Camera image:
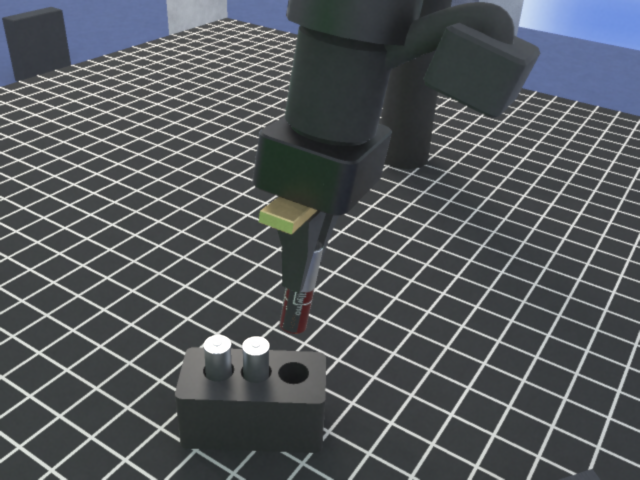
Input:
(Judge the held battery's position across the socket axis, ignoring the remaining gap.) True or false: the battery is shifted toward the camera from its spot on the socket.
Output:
True

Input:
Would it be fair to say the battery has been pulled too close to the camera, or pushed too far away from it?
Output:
pulled

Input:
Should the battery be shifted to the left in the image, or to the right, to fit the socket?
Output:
It should be shifted to the right.

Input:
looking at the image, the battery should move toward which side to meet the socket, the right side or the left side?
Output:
the right side

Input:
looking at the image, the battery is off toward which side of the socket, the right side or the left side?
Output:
the left side

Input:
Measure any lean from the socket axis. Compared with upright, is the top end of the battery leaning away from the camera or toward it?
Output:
away

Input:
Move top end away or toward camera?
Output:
toward

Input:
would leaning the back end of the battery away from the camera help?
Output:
no

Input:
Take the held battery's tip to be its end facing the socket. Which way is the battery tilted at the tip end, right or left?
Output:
Left

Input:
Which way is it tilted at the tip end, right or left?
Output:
left

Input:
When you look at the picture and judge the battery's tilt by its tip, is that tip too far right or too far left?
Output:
The tip is too far left.
